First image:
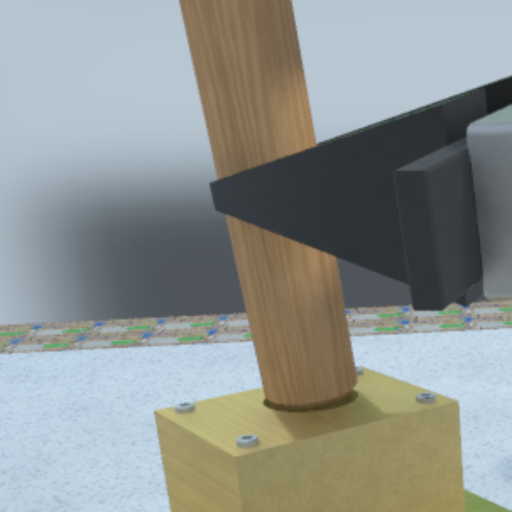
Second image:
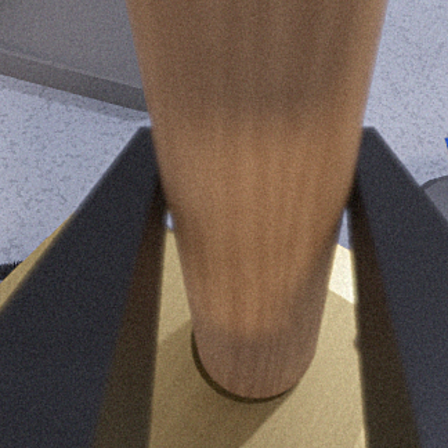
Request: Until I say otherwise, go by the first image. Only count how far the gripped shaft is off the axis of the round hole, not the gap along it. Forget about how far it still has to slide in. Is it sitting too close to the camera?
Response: No
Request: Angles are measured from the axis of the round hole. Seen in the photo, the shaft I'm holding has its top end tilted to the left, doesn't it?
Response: Yes
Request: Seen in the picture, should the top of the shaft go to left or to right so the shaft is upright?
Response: right
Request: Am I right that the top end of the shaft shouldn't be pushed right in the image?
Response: No
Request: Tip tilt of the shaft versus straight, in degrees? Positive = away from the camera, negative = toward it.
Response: +4°
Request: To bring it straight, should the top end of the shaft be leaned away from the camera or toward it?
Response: Lean it 4 degrees away from the camera.
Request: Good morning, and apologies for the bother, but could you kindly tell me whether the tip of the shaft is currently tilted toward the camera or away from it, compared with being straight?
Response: Away
